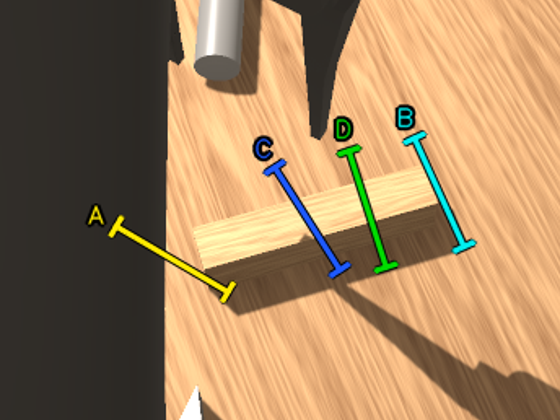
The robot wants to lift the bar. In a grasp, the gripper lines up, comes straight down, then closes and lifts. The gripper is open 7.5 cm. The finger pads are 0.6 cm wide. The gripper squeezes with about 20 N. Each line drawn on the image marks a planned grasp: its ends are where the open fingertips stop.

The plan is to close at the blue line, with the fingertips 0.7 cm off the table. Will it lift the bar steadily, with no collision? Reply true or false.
true
